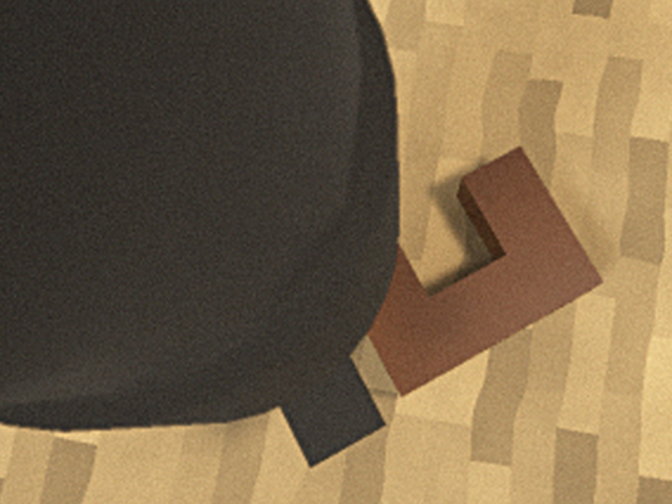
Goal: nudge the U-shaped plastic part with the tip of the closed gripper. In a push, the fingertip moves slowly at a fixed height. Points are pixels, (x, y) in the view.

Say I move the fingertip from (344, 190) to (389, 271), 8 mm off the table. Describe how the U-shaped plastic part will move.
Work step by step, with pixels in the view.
In the view, it goes mostly down.
The center of mass is at (465, 281).
The push's line passes left of the center of mass.
Pushing down, left of the center of mass, turns it counterclockwise.
Answer: It slides, and turns counterclockwise by about 15° (seen from above).
